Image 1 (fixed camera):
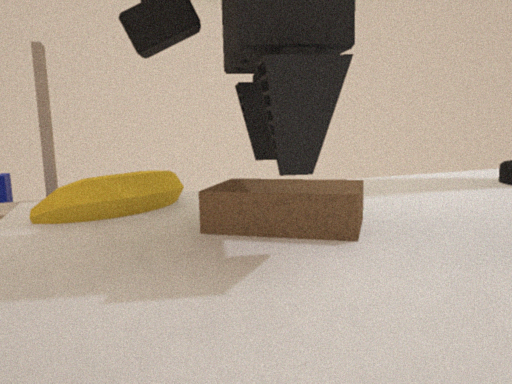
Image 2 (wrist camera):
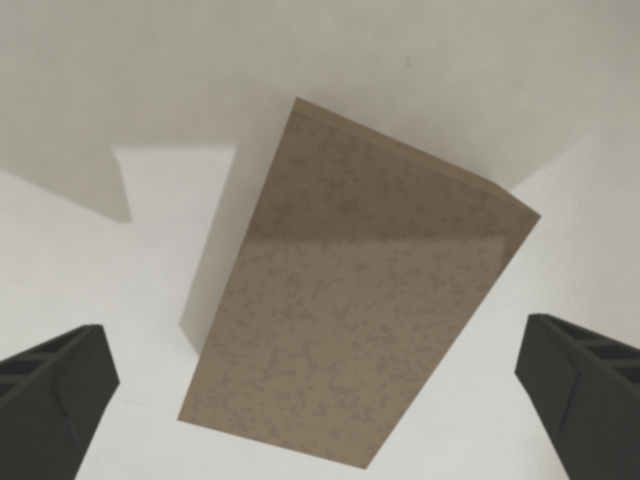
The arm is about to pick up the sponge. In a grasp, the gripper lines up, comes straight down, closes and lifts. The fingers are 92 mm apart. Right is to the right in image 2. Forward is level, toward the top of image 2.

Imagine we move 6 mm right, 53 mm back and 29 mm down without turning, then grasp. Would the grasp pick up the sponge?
No.
